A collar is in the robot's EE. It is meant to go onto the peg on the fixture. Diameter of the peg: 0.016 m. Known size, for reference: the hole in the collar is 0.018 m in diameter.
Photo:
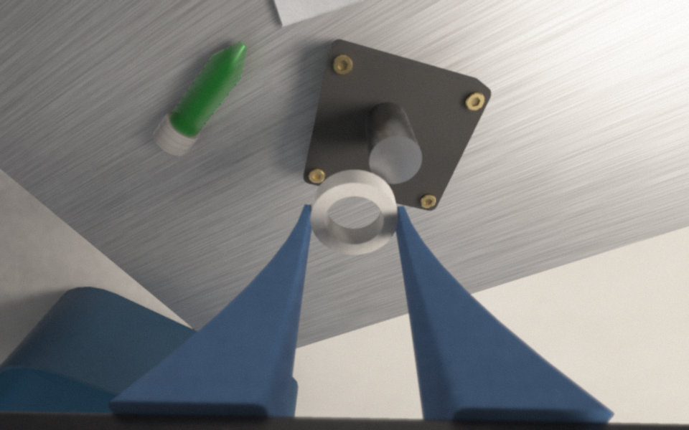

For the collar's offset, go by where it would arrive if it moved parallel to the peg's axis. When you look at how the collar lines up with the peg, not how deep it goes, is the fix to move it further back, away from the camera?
No
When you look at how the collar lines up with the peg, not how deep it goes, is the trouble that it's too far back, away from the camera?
Yes
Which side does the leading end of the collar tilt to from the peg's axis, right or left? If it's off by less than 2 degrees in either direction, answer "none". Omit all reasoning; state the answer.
none
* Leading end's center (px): (353, 206)
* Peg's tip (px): (395, 160)
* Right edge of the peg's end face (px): (422, 157)
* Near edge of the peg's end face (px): (393, 136)
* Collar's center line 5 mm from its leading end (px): (354, 214)
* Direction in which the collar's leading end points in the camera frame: [0.01, -0.56, 0.83]
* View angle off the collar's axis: 33 degrees
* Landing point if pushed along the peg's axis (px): (353, 203)
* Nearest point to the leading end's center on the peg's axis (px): (396, 163)
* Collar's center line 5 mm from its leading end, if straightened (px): (354, 215)
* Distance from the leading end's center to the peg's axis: 19.8 mm
